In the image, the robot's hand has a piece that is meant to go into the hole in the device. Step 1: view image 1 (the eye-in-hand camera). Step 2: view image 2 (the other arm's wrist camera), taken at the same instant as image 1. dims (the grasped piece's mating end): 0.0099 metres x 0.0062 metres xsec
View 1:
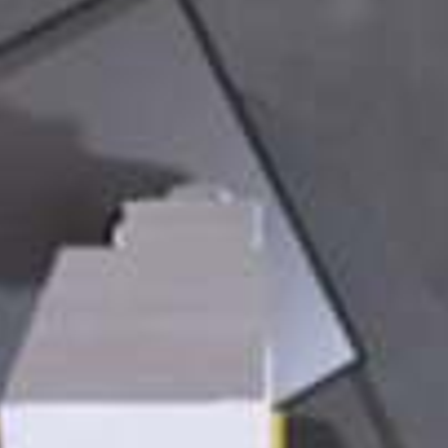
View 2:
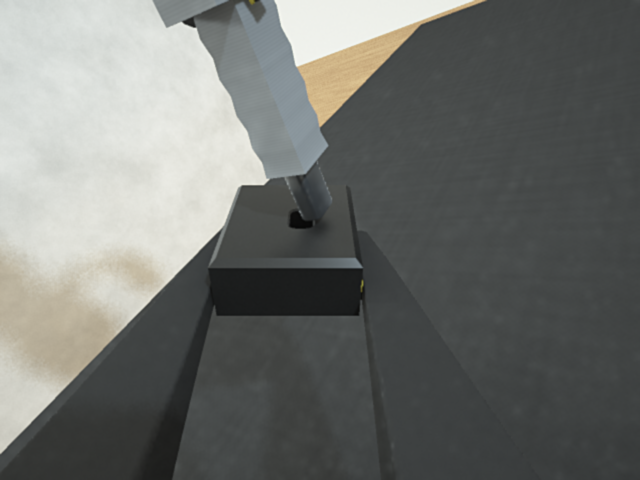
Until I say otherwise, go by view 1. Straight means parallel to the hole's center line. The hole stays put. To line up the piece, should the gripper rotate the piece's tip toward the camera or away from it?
Rotate the tip 13° toward the camera.

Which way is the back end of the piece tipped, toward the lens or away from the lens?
Toward the lens

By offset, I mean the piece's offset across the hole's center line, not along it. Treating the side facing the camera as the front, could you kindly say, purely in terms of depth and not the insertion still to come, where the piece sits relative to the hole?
Behind it

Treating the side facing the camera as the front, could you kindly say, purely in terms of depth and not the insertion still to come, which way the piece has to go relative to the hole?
Toward the front

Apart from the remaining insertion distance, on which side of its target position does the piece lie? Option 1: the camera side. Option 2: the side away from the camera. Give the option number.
2

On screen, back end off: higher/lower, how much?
Lower, 16°

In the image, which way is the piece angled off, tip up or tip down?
Tip up

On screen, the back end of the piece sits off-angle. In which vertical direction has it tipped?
Down

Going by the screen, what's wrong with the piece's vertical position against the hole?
It's high

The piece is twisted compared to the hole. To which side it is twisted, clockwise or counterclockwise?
Clockwise

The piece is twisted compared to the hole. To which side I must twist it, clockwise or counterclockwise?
Counterclockwise

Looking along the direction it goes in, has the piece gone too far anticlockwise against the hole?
No
